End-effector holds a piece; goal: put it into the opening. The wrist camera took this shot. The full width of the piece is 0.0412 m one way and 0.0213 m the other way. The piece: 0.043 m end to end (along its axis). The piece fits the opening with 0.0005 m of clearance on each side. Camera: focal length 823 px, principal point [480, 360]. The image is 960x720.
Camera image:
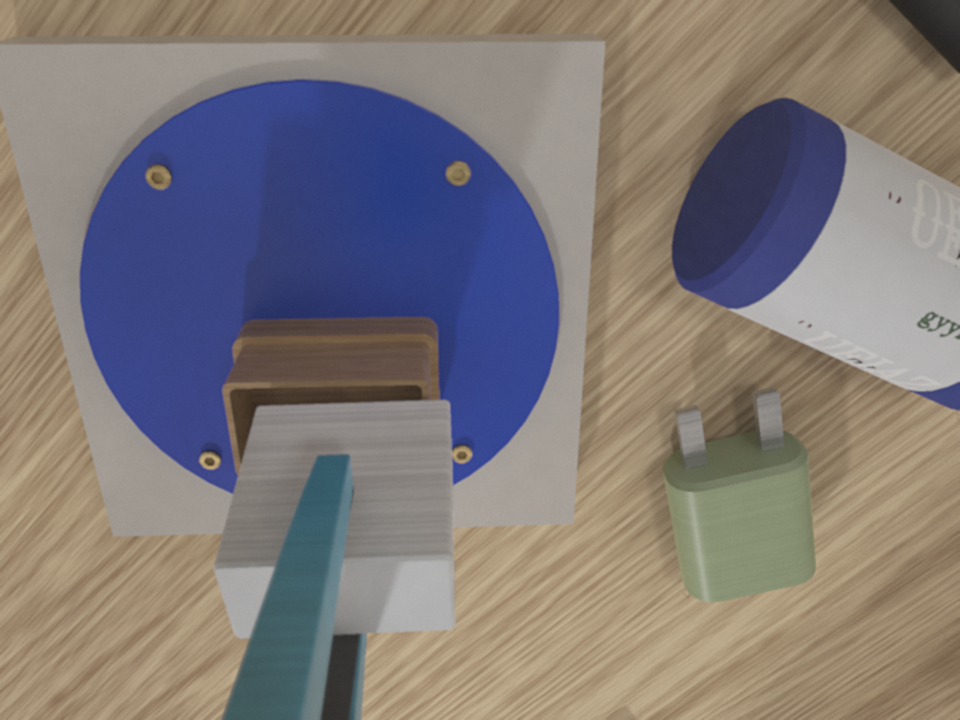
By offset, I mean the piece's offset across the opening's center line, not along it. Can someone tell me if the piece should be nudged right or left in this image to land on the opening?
It should be nudged left.
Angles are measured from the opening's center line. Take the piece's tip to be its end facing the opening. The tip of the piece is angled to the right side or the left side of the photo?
It is angled to the left side.
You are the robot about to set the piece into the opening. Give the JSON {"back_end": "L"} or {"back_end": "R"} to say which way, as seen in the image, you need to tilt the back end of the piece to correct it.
{"back_end": "L"}
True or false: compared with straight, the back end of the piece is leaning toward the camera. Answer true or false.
false
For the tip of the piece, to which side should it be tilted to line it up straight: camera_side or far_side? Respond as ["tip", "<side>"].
["tip", "far_side"]
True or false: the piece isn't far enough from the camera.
True
